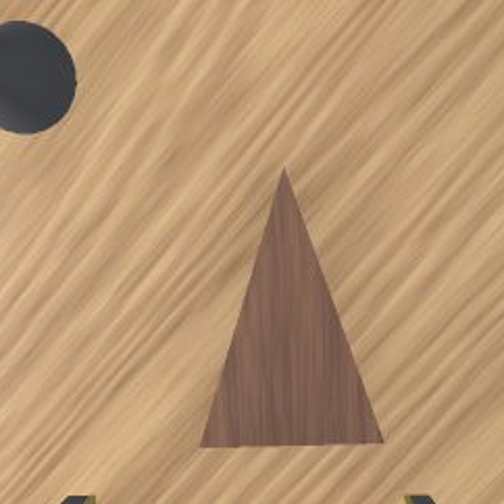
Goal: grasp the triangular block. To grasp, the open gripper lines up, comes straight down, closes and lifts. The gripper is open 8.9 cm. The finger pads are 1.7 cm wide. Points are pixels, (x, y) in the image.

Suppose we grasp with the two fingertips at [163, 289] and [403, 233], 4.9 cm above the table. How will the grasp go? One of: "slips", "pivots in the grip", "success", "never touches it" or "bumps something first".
never touches it
